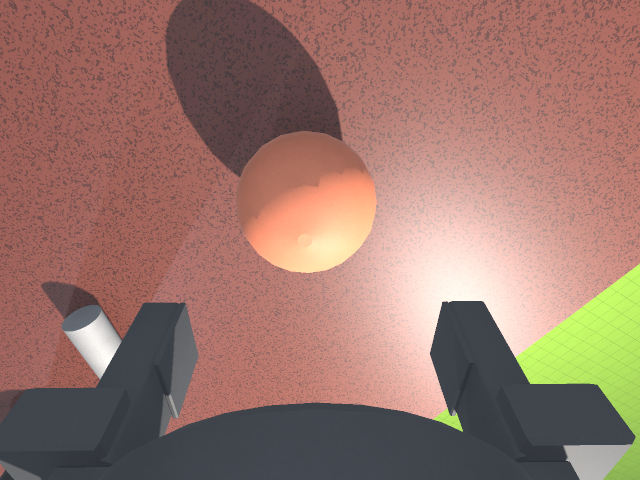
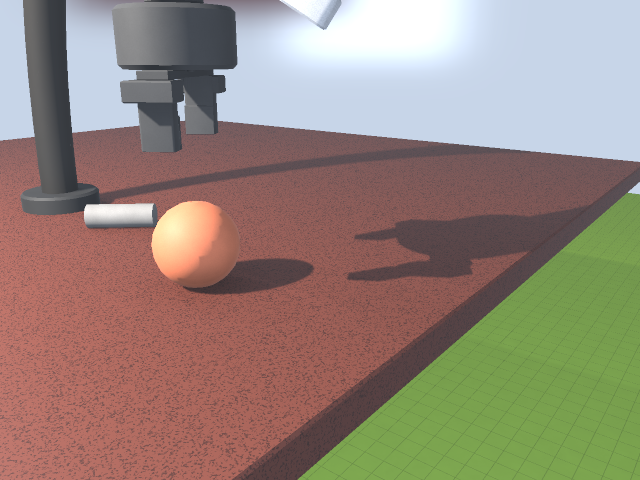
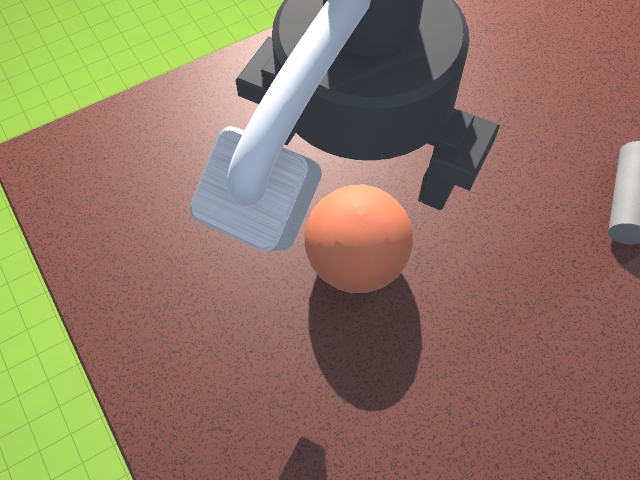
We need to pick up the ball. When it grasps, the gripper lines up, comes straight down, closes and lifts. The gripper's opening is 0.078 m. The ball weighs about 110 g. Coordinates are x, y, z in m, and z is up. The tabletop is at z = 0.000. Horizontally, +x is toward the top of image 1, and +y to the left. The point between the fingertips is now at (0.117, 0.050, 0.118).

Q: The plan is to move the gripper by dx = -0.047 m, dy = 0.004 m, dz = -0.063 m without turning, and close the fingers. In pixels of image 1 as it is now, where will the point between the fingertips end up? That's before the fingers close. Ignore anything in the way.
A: (307, 304)

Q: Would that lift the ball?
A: No.

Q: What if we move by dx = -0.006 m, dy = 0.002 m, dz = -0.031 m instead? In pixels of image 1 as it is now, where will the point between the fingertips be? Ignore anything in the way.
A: (308, 281)

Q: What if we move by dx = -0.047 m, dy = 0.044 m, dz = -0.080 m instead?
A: (238, 284)
